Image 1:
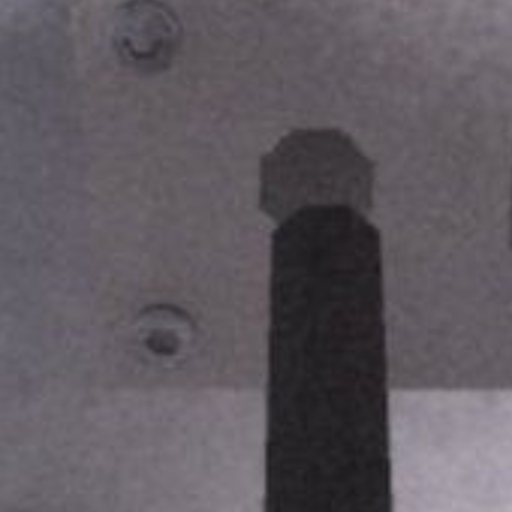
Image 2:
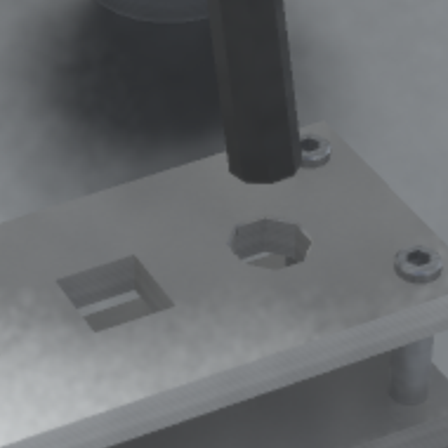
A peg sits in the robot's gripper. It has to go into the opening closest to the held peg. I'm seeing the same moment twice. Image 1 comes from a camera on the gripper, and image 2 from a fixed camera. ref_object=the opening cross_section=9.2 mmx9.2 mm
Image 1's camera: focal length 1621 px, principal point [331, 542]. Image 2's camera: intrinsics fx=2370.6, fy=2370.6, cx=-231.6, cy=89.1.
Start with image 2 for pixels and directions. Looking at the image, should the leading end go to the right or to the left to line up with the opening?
Right
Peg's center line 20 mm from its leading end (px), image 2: [246, 15]
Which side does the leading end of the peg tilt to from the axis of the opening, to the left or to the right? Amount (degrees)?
Right, 8°
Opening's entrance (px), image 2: [270, 242]
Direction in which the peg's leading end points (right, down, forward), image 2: [0.19, 0.91, 0.37]
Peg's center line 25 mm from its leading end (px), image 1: [328, 491]
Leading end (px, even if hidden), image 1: [326, 245]
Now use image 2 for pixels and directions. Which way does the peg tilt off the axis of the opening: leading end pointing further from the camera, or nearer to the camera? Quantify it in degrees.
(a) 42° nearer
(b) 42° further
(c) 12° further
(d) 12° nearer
d
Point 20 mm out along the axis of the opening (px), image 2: [274, 110]
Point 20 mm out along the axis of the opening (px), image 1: [313, 295]
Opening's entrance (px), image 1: [316, 187]
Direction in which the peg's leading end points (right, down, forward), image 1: [-0.01, -0.75, 0.66]
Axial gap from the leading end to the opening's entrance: 11.3 mm
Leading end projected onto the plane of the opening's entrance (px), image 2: [264, 243]
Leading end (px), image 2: [266, 170]
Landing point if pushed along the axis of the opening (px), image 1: [326, 187]
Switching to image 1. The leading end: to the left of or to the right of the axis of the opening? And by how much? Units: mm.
Right, 0.8 mm
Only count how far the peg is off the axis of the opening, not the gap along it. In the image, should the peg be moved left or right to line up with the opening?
Left
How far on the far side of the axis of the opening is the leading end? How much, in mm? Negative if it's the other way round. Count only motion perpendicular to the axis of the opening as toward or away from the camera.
0.0
